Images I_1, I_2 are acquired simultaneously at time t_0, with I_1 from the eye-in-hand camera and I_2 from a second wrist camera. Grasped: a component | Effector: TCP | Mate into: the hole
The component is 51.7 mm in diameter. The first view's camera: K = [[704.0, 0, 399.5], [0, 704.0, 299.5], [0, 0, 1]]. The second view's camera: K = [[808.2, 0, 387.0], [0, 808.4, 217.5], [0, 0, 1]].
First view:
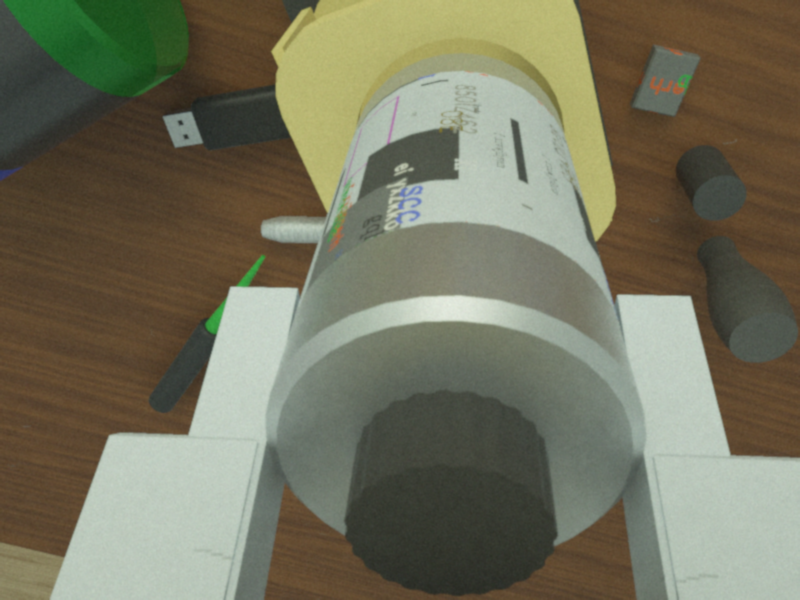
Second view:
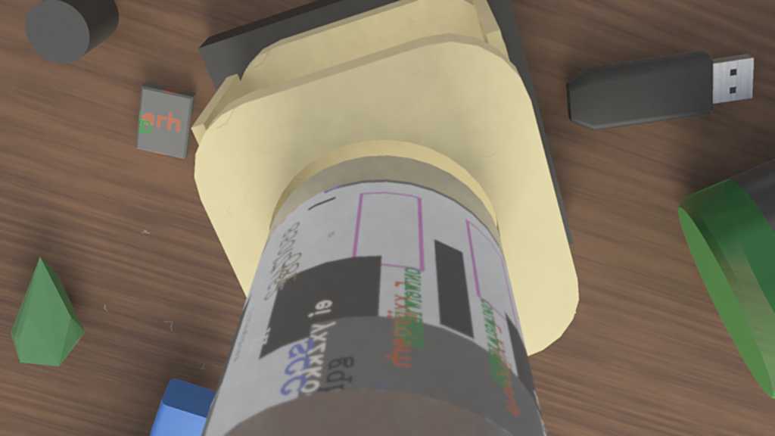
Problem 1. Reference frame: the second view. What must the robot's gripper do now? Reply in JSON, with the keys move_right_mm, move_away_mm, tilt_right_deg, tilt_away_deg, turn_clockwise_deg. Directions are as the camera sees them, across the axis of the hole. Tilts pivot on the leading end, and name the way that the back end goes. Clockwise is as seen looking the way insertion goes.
{"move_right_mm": -0.2, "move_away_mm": 0.4, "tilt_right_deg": 0, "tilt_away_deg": 0, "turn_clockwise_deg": 0}
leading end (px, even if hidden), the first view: (457, 156)
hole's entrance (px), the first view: (458, 144)
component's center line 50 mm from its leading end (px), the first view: (455, 268)
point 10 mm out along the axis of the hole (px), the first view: (458, 161)
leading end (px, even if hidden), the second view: (384, 261)
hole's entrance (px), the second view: (384, 249)
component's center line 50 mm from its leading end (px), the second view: (377, 409)
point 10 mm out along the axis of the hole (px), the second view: (383, 270)
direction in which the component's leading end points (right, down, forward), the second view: [0.02, -0.44, 0.90]
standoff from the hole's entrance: 7 mm
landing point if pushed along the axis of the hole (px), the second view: (384, 247)
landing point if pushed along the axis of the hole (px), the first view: (457, 146)
